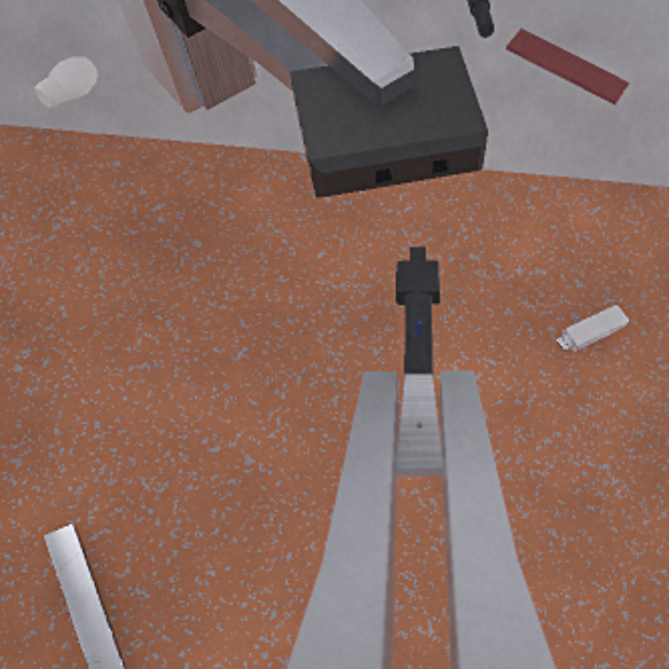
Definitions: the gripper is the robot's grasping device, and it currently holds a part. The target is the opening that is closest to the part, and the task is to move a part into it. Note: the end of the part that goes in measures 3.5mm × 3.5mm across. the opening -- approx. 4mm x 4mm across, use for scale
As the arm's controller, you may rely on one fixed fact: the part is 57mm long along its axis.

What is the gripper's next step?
Swing the part's rear end 10° right and 16° away from the camera, pivoting on its tip. Shift the part 2.7 mm left and 1.2 mm towards the camera. Then guide it straight in.

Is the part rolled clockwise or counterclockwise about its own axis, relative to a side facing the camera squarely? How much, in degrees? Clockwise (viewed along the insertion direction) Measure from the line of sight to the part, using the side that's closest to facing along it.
Hard to tell from this view: probably between 21° clockwise and 23° counterclockwise. A closer look or another angle would help.

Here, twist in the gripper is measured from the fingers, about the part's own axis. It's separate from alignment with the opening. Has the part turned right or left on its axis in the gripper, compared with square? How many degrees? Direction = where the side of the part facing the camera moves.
Hard to tell from this view: somewhere between 36° left and 8° right. A closer look or another angle would help.

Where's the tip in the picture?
(417, 252)

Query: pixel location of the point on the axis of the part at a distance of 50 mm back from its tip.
(419, 439)

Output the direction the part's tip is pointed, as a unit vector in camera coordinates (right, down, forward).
[-0.01, -0.81, 0.58]

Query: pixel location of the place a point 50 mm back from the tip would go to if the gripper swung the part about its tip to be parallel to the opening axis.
(475, 462)

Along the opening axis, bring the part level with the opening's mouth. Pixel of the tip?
(396, 176)

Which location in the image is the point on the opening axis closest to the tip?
(404, 252)
